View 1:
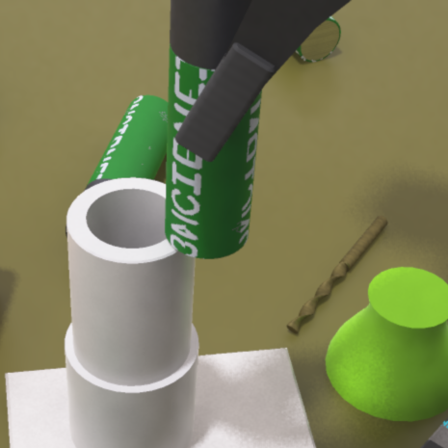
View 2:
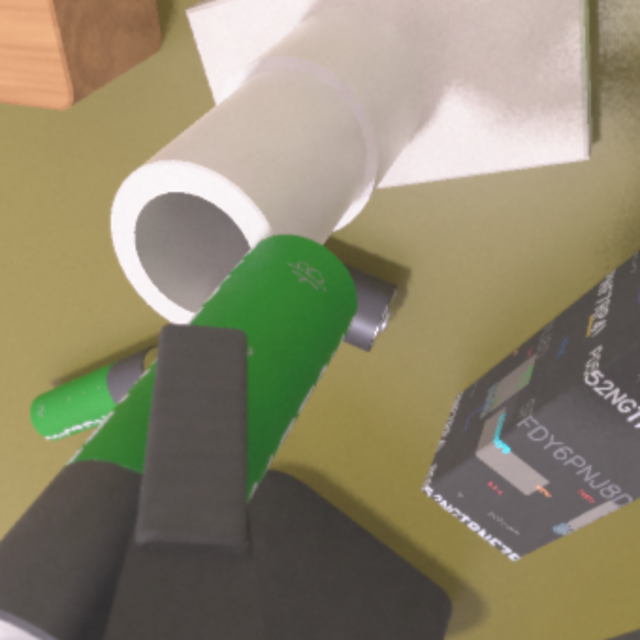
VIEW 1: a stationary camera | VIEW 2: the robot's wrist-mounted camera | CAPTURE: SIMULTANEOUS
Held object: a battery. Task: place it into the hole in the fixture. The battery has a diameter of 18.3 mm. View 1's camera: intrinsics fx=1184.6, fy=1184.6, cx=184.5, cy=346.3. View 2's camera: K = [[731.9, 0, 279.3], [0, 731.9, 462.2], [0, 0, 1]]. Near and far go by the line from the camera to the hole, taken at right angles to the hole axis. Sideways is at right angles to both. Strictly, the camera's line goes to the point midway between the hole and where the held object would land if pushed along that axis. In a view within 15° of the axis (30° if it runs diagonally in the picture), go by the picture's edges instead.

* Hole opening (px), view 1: [132, 217]
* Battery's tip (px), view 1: [206, 232]
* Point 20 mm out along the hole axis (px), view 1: [132, 144]
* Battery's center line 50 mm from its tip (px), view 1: [218, 29]
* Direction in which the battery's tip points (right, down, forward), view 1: [-0.03, 0.69, 0.73]
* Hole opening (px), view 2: [193, 257]
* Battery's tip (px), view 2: [298, 292]
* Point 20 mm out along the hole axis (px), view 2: [124, 331]
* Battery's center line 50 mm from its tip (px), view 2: [117, 546]
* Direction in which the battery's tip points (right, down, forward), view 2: [0.38, -0.66, 0.64]
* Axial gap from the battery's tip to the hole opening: 0.2 mm
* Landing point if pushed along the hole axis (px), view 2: [298, 291]
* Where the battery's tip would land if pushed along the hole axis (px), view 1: [206, 232]

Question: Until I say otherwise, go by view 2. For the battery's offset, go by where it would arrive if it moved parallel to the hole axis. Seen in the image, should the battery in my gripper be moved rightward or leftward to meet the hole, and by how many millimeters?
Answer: Leftward, 14.8 mm

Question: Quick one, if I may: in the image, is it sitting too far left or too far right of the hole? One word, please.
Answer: right

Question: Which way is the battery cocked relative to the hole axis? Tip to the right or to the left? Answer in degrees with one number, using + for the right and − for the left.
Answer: 0
